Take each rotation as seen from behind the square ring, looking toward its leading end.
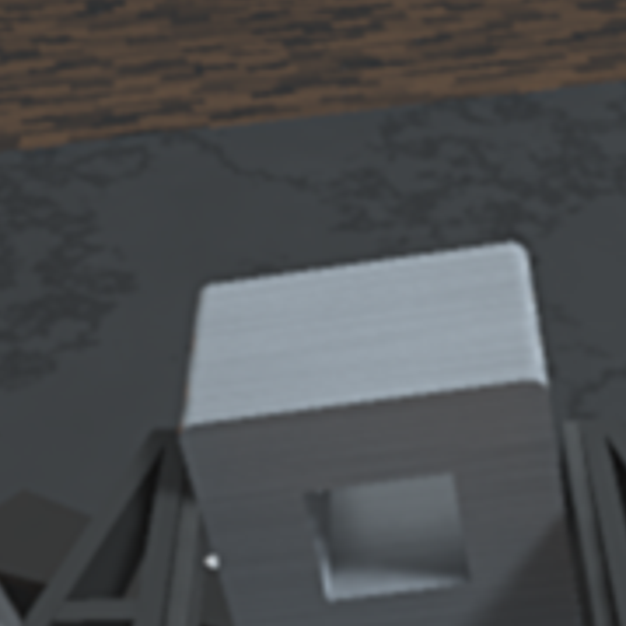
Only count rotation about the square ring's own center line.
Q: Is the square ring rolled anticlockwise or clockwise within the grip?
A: Anticlockwise

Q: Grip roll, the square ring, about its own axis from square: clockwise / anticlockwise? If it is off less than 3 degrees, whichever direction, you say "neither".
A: Anticlockwise
